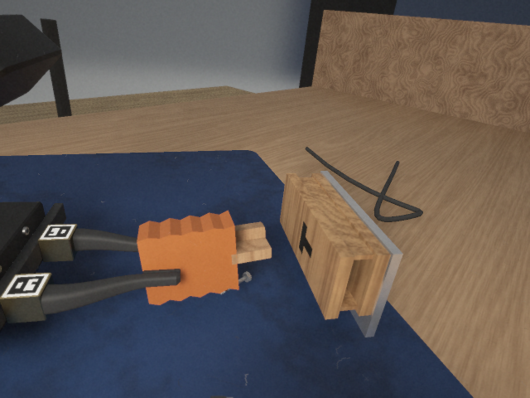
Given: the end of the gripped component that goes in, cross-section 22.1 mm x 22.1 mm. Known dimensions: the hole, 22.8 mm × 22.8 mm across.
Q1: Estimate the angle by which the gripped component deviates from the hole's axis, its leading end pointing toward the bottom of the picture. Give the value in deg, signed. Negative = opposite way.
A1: -7
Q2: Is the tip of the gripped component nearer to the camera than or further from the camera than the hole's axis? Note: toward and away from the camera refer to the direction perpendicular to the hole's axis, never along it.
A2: nearer
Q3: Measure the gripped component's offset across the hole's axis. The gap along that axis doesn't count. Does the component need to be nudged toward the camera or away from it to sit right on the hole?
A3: Away from it
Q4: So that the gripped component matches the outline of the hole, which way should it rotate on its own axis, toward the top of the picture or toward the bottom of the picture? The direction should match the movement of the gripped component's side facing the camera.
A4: down
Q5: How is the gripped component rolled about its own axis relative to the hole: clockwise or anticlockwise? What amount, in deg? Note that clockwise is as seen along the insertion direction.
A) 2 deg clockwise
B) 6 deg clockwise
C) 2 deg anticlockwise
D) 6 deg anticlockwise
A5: D
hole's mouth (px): (306, 243)
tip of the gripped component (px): (266, 244)
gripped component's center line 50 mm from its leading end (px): (187, 257)
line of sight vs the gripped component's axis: 77 deg
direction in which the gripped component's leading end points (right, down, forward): [0.96, -0.13, 0.24]
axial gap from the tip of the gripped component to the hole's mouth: 28.8 mm
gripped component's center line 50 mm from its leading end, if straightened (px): (187, 247)
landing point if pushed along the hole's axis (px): (309, 242)
